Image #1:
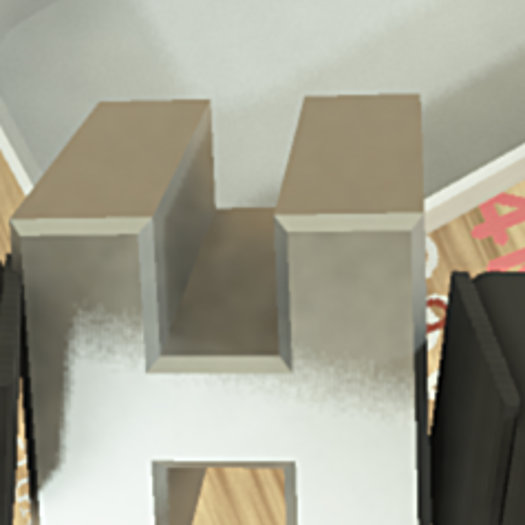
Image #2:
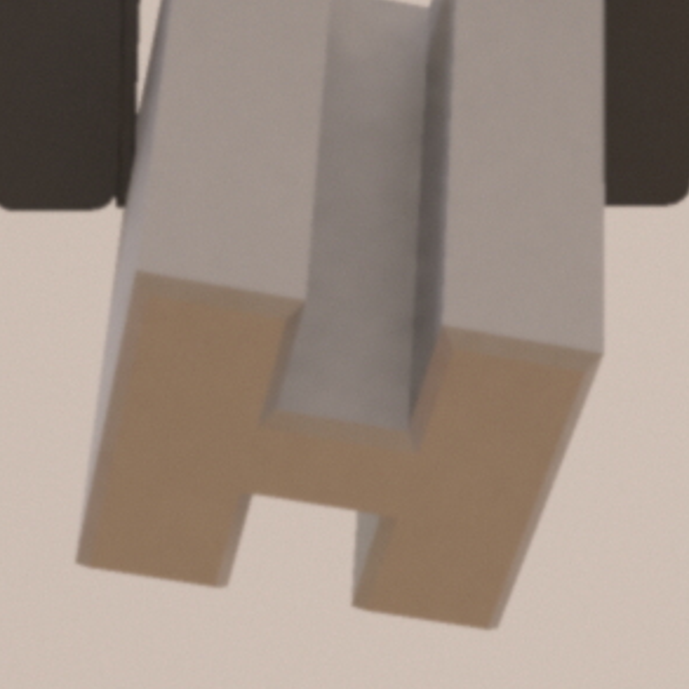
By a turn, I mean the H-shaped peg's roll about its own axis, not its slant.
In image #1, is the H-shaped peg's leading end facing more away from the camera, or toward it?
away

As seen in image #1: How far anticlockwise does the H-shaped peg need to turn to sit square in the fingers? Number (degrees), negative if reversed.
-6
